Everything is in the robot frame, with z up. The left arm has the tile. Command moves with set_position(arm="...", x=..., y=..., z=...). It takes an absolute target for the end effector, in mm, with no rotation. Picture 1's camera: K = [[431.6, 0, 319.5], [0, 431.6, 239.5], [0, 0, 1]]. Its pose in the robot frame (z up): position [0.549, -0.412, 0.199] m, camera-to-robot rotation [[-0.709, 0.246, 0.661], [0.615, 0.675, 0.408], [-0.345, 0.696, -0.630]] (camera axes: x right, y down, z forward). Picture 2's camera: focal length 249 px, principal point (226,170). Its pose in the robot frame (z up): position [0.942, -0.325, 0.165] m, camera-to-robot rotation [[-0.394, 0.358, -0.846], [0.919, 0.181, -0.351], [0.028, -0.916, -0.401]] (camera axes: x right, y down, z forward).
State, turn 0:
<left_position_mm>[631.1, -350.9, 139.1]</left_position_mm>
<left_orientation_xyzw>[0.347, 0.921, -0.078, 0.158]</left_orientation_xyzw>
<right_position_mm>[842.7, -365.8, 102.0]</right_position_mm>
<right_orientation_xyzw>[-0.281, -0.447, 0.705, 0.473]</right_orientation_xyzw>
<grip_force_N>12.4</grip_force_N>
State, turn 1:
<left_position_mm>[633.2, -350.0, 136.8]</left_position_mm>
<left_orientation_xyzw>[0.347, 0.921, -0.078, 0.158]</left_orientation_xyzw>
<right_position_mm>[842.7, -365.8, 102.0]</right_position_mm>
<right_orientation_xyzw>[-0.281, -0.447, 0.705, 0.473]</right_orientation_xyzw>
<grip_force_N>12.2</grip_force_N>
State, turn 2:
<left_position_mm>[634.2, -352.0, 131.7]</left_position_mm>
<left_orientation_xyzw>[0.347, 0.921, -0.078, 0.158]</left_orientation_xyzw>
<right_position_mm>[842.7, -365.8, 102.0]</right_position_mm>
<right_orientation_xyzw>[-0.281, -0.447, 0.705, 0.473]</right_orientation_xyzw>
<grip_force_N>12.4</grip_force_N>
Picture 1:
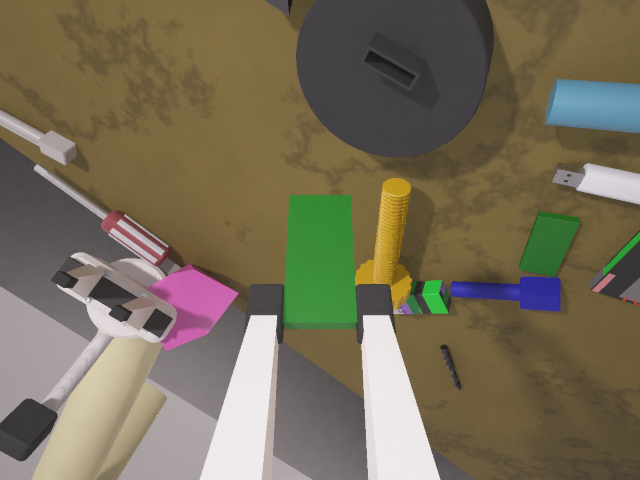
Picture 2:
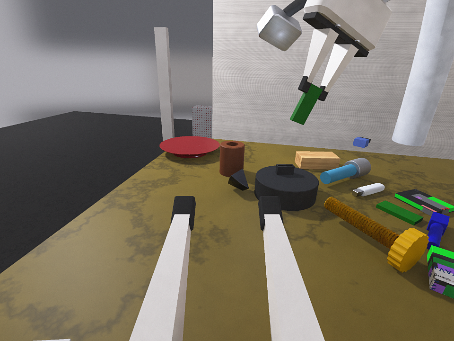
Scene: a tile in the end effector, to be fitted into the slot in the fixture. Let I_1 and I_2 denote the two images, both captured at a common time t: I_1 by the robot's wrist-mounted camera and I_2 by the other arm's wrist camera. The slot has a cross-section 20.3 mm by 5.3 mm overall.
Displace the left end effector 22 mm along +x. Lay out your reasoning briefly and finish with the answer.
Now at [634.2, -352.0, 131.7]
Move by [22.0, 0.0, 0.0]
x: 634.2 + 22.0 = 656.2
y: -352.0 + 0.0 = -352.0
z: 131.7 + 0.0 = 131.7
So: set_position(arm="left", x=656.2, y=-352.0, z=131.7)
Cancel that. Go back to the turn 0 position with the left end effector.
set_position(arm="left", x=631.1, y=-350.9, z=139.1)
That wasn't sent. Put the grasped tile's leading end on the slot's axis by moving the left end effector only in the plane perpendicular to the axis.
set_position(arm="left", x=619.1, y=-360.6, z=131.7)
